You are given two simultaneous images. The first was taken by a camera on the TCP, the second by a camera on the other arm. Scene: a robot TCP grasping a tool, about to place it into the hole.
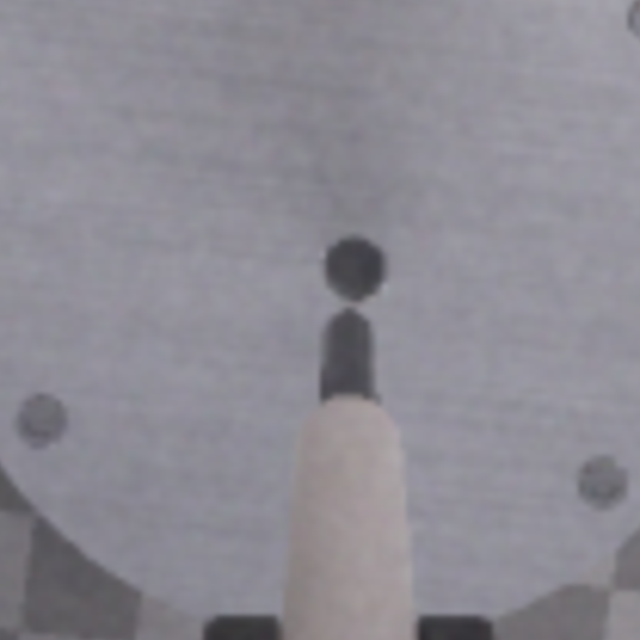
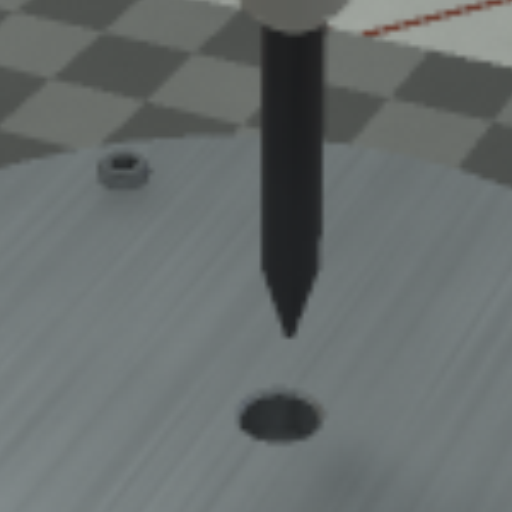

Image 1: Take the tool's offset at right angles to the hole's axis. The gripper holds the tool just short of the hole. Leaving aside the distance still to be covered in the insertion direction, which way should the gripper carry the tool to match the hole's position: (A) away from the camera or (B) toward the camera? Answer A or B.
B
